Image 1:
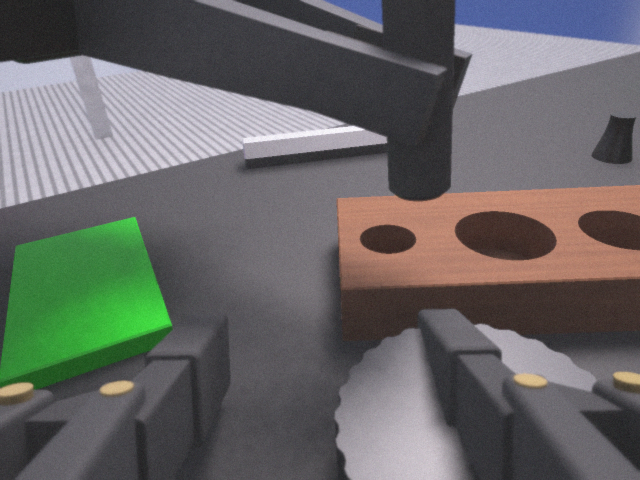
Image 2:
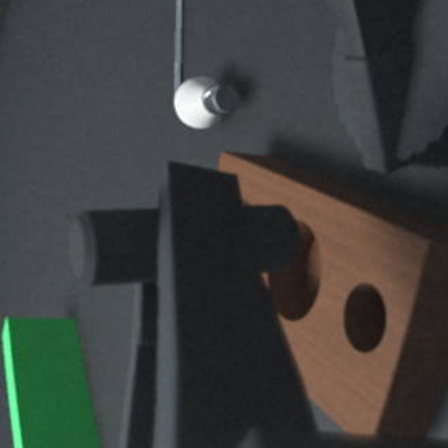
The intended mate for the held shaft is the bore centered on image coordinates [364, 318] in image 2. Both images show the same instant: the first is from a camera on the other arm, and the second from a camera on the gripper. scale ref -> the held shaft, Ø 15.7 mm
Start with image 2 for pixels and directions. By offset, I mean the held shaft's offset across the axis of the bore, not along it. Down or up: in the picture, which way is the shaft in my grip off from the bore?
up

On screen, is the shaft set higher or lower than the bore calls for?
higher

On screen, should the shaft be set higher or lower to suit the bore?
lower

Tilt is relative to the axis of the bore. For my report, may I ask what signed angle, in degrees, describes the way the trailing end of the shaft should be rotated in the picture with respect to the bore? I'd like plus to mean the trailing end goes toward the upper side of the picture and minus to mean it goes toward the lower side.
+5.5°

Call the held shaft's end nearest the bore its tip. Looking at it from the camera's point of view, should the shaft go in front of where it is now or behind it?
behind

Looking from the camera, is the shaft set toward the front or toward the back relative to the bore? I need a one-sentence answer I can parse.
It is set toward the front.
